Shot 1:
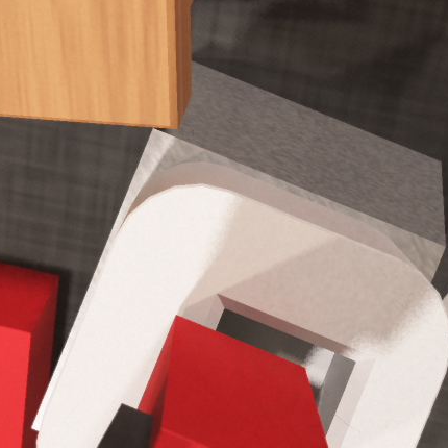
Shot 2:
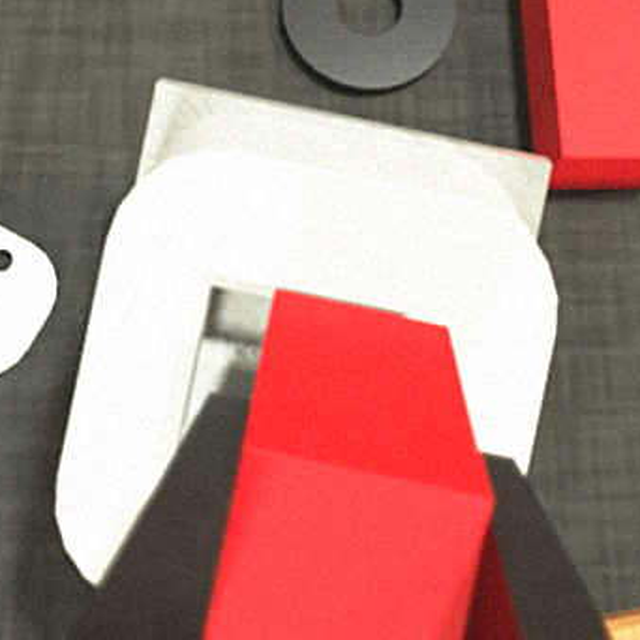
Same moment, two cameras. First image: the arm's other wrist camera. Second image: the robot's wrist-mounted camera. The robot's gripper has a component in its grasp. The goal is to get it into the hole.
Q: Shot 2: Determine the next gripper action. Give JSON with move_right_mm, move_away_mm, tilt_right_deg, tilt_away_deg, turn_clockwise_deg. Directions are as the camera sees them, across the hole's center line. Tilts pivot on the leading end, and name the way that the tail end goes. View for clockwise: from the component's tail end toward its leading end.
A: {"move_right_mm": -6.9, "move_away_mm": 1.4, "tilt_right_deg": 0, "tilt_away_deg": 0, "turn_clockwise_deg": 0}
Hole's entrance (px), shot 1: (264, 405)
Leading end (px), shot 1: (213, 405)
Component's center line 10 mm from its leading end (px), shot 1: (214, 431)
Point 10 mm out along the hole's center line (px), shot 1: (268, 431)
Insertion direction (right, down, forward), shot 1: [0.00, 0.00, 1.00]
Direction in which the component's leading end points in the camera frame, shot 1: [0.00, 0.00, 1.00]
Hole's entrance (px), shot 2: (278, 398)
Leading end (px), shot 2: (342, 393)
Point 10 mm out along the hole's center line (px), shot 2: (273, 433)
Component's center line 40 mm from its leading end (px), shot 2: (342, 573)
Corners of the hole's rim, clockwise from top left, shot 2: (207, 289), (387, 326), (350, 506), (170, 469)
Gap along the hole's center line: 1.1 mm
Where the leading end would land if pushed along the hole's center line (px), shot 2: (342, 390)
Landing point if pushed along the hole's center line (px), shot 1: (213, 402)
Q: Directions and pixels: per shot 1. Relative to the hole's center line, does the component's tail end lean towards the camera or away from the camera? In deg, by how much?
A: 0°
